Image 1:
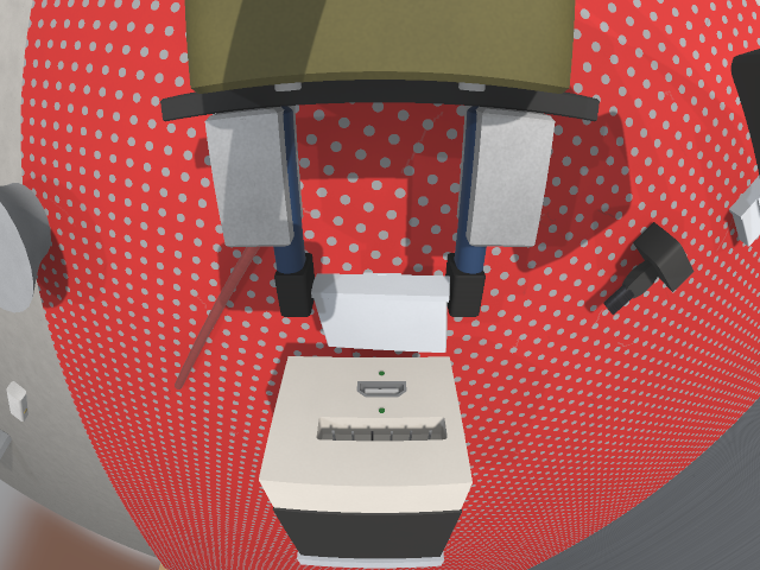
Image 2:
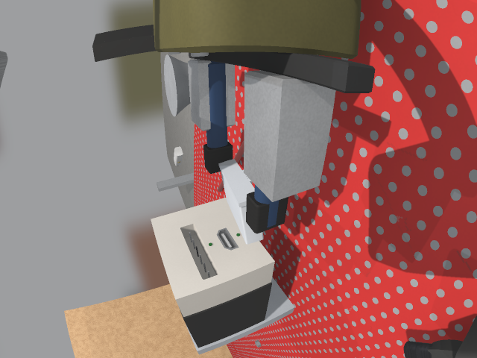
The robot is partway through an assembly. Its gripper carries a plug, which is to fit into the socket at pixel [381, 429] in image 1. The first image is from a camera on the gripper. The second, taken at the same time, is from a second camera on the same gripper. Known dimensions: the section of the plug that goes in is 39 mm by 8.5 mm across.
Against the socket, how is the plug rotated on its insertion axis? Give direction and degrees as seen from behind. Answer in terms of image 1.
Clockwise 10.2°
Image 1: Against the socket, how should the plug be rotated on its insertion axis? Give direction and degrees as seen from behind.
Anticlockwise 10.2°
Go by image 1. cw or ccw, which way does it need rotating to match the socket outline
ccw
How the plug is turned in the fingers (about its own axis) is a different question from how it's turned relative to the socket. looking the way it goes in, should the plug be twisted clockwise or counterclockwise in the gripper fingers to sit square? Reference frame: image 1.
counterclockwise
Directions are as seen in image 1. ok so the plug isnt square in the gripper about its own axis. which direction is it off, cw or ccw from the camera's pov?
cw
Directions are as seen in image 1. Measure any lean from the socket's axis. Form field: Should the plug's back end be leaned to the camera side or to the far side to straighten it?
The back end should be leaned 5.9° to the far side.
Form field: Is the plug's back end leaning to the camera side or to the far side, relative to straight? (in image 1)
The back end leans 5.9° to the camera side.
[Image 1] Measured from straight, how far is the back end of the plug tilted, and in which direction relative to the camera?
5.9°, toward the camera
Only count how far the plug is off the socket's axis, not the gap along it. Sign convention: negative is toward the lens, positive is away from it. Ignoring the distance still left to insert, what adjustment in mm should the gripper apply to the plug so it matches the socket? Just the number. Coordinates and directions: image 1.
-25.8
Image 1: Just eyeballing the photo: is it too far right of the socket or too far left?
It's too far right.
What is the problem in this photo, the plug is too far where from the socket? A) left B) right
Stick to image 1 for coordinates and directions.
B
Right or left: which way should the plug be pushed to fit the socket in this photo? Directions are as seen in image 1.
It should be pushed to the left.
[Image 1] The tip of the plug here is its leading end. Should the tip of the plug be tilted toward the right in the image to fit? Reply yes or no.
no
